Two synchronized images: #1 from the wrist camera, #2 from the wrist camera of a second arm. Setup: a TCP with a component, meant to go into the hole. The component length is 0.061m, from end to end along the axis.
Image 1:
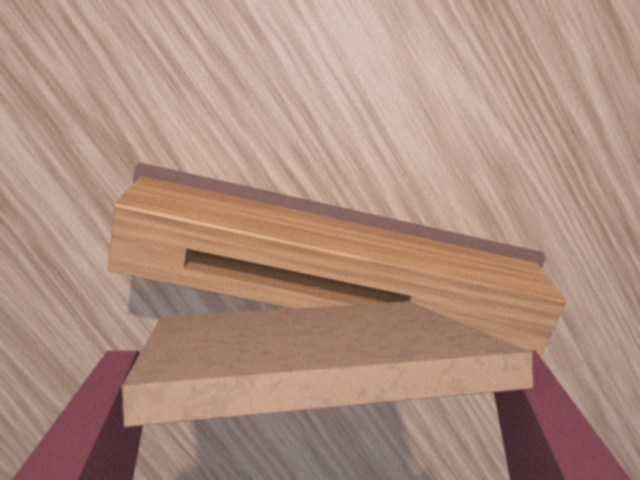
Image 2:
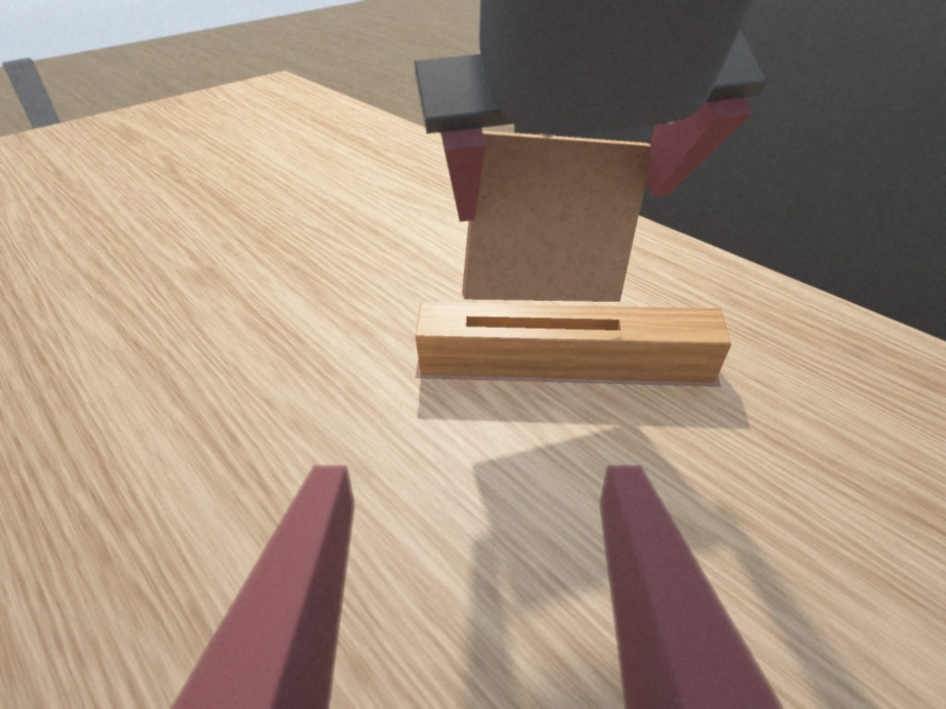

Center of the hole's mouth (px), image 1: [298, 282]
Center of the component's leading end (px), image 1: [290, 320]
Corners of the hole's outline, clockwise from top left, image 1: [186, 248], [412, 295], [405, 315], [183, 268]
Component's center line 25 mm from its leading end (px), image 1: [305, 340]
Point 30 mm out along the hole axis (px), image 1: [294, 341]
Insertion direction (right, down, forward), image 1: [0.00, -0.40, 0.92]
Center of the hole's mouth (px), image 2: [542, 323]
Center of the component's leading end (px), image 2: [542, 298]
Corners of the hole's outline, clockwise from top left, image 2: [466, 315], [619, 319], [620, 330], [465, 327]
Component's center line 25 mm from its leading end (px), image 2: [551, 237]
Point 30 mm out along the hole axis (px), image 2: [547, 269]
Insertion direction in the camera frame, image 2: [0.02, 0.65, 0.76]
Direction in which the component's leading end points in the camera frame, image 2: [-0.09, 0.89, 0.45]
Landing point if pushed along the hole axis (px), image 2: [540, 327]
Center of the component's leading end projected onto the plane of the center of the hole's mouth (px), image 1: [293, 289]

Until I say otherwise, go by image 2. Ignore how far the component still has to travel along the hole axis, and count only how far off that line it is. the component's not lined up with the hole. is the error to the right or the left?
to the left

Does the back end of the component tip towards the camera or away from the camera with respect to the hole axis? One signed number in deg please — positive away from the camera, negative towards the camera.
23

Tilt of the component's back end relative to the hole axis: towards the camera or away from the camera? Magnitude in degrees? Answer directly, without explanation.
Away, 23 deg

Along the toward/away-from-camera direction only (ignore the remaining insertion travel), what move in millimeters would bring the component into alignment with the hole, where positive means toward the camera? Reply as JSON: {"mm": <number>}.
{"mm": -2.5}

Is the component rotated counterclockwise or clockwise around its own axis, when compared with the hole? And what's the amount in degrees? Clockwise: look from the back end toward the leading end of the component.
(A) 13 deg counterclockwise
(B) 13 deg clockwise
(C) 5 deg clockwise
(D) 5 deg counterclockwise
A

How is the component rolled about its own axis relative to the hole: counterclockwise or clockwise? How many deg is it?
Counterclockwise, 13 deg

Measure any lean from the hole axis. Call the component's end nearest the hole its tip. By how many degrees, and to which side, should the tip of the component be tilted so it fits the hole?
4° to the right

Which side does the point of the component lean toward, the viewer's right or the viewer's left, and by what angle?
The viewer's left, 4°

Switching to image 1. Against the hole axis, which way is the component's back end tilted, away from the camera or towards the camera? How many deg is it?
Towards, 22 deg

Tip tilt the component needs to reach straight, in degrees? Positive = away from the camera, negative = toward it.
-22°
